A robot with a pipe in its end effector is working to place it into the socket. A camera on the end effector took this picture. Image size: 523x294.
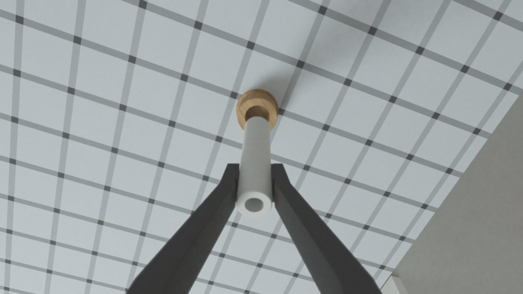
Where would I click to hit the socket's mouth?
[257, 117]
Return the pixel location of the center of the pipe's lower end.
[257, 127]
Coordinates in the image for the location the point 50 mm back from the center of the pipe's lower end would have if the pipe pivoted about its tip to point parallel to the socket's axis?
[256, 160]
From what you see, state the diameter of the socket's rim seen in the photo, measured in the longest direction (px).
25 px
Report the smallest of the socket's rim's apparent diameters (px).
23 px
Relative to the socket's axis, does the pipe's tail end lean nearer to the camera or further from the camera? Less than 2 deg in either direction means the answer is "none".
further
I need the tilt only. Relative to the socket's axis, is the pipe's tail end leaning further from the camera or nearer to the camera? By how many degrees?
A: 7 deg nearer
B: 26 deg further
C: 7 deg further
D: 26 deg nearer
C
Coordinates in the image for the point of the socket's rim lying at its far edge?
[257, 128]
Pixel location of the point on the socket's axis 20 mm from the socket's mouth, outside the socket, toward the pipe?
[257, 126]
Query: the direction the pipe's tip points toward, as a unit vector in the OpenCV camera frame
[0.01, -0.53, 0.85]
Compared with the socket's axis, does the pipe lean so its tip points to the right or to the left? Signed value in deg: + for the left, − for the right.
-1
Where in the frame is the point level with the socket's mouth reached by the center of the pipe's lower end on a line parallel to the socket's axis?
[257, 118]
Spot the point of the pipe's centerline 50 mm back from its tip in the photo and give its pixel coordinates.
[255, 171]
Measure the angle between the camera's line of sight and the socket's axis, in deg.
19 deg
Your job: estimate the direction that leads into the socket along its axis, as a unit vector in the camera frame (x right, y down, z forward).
[-0.01, -0.41, 0.91]
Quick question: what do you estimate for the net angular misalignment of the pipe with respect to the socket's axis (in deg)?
7 deg
